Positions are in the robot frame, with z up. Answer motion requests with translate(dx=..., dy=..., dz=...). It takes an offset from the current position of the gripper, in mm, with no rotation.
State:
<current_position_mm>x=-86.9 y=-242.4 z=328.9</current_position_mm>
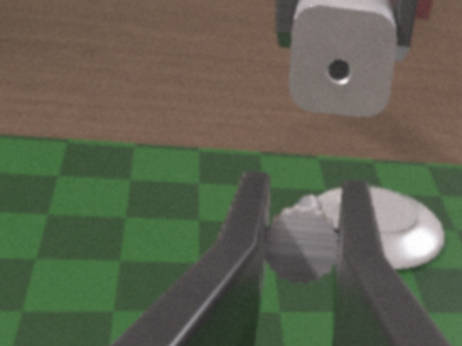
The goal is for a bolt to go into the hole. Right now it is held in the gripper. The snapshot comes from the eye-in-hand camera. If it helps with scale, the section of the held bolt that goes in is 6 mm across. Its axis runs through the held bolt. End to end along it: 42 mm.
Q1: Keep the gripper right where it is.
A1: translate(dx=0.0, dy=0.0, dz=0.0)
